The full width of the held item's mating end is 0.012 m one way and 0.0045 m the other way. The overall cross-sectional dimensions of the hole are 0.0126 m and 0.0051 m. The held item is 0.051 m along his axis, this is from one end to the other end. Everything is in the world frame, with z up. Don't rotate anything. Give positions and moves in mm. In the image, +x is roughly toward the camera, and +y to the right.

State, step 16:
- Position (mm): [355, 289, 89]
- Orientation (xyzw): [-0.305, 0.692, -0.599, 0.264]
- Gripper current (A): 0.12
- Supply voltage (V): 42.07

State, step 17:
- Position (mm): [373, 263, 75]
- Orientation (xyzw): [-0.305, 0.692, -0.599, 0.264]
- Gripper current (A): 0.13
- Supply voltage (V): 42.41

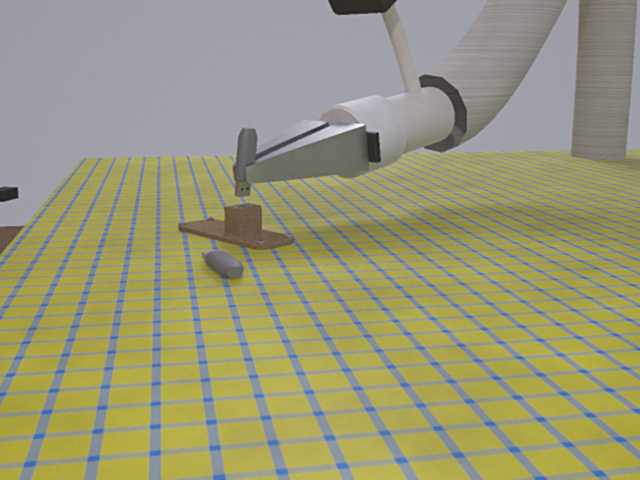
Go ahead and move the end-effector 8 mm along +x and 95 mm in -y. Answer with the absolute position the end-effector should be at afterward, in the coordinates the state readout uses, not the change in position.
[381, 168, 75]
